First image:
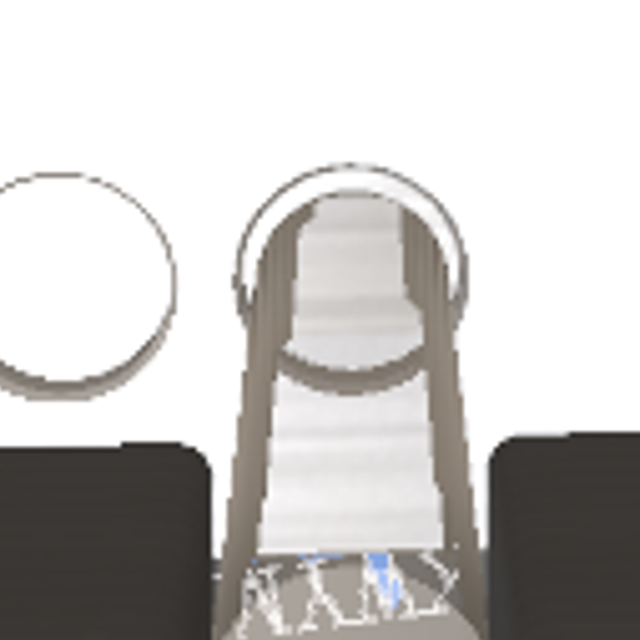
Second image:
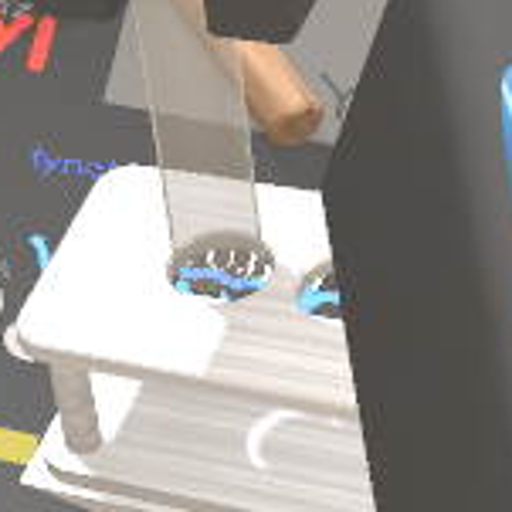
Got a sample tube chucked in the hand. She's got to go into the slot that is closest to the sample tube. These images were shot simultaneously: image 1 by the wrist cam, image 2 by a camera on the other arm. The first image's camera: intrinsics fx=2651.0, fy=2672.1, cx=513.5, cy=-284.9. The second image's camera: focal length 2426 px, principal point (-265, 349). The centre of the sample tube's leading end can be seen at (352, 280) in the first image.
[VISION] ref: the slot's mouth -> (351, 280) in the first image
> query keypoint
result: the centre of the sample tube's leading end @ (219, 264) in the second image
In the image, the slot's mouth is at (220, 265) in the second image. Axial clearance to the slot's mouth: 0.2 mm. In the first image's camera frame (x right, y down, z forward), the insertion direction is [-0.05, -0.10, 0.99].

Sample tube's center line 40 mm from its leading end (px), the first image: (351, 575)
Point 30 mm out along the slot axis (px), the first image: (346, 483)
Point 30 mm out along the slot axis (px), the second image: (195, 82)
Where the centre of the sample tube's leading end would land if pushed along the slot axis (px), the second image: (219, 265)
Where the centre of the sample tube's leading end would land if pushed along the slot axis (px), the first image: (352, 279)
